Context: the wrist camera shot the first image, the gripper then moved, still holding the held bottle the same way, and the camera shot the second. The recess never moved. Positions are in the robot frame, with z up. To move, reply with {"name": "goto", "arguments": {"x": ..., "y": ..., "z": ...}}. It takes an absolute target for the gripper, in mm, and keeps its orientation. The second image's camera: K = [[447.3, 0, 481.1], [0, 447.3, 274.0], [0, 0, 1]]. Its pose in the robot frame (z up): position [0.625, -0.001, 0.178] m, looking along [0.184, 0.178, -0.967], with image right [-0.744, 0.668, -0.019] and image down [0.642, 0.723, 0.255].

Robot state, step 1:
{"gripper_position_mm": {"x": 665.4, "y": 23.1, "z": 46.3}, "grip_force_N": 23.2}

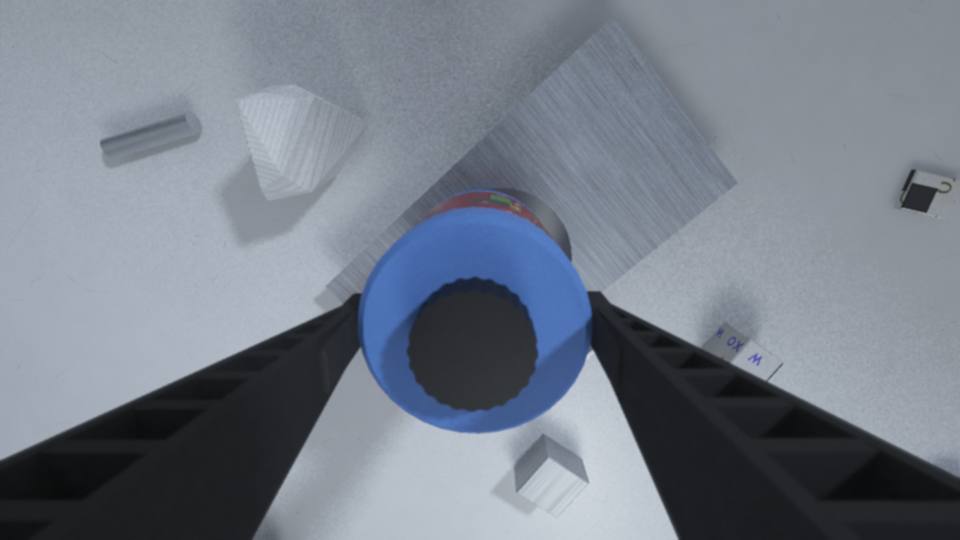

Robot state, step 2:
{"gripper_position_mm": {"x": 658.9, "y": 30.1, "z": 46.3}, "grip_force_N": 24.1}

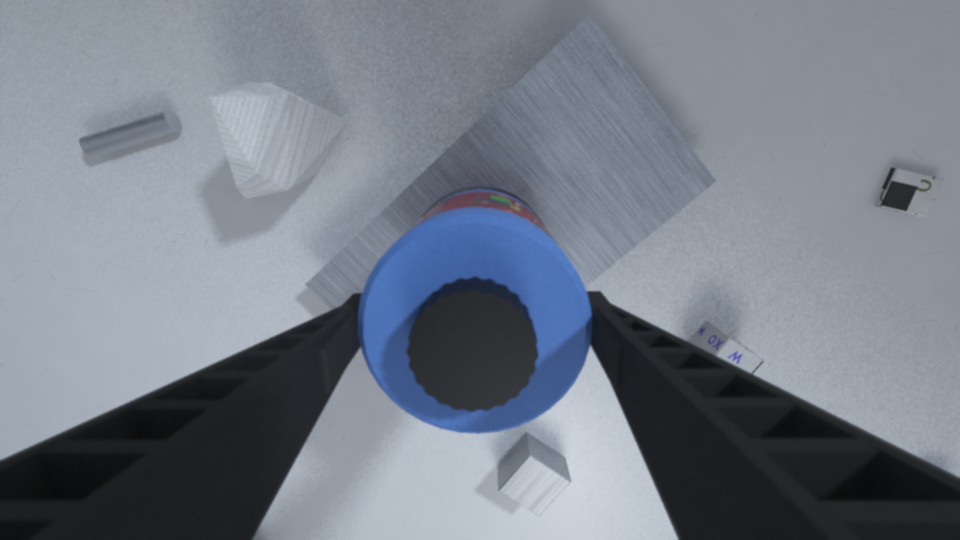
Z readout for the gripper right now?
46.3

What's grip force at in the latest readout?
24.1 N
